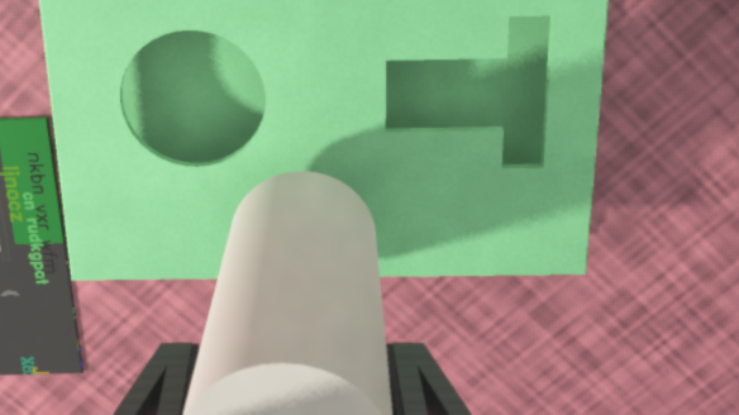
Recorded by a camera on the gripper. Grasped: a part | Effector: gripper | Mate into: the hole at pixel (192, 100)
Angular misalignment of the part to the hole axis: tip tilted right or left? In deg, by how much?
2 degrees right
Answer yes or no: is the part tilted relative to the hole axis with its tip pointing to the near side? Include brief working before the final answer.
If it were straight, the part would be seen about 30° from end-on
It's seen about 27° from end-on
Its tail end leans 30 - 27 = 3° to the near side, so its tip points to the far side
Final answer: No
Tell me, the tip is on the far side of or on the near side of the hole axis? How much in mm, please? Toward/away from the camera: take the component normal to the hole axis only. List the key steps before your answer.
Tip at (303, 239), hole at (192, 100)
Gap along the axis ≈ 9.5 mm
Pushed straight in, it lands at (303, 215)
Its miss has a component of 96.6 px to the far side
Scale that way ≈ 4.56 px/mm
Offset = 96.6 / 4.56 = 21.2 mm
Final answer: 21.2 mm to the far side
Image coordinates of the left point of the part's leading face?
(231, 226)
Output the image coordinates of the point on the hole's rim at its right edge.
(264, 111)
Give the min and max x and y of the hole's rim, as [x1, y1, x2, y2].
[120, 30, 265, 166]
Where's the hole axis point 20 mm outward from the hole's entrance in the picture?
(178, 140)
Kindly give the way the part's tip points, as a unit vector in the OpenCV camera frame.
[0.05, -0.26, 0.97]
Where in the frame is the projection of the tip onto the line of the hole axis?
(186, 118)
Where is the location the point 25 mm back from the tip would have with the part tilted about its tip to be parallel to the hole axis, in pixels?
(301, 314)
